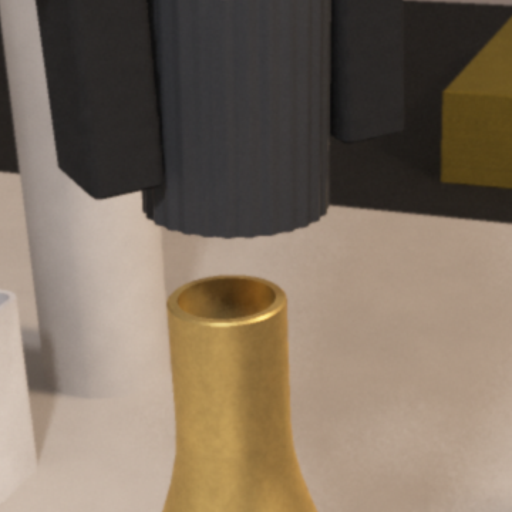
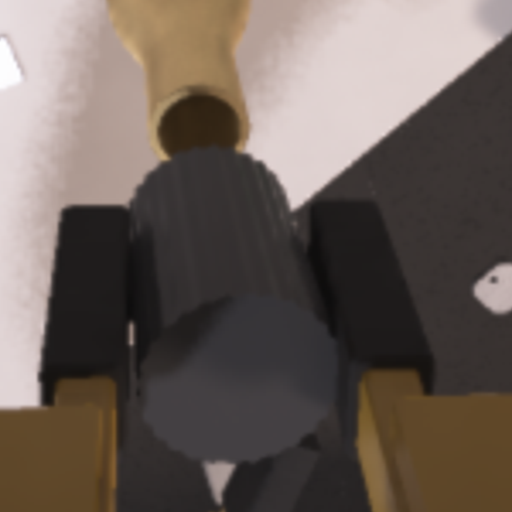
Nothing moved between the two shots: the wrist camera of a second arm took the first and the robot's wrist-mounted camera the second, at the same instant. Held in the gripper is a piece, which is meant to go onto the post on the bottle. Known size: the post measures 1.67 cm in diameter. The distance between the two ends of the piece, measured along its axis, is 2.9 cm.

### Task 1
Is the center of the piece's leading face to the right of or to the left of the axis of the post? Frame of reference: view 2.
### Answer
left
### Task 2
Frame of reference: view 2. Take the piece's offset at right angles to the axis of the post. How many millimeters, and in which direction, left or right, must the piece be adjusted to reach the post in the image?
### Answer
0.7 mm, right
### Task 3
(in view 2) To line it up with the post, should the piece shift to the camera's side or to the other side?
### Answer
the camera's side
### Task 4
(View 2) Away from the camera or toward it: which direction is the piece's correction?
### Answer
Toward the camera.
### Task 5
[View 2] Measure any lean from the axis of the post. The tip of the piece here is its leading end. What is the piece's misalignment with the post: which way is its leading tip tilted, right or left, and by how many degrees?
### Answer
Left, 2 degrees
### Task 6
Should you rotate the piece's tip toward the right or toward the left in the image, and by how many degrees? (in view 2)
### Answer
Toward the right, 2°
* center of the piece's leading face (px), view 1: (235, 206)
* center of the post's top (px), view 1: (226, 297)
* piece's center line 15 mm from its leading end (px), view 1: (233, 93)
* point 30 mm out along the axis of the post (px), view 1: (215, 86)
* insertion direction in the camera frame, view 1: [0.02, 0.91, 0.42]
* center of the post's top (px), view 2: (199, 131)
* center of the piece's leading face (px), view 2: (207, 218)
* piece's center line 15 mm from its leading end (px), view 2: (222, 293)
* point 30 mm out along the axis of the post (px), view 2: (219, 263)
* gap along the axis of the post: 15.1 mm
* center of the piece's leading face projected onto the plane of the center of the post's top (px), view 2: (199, 157)
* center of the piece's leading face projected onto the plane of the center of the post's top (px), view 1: (241, 310)
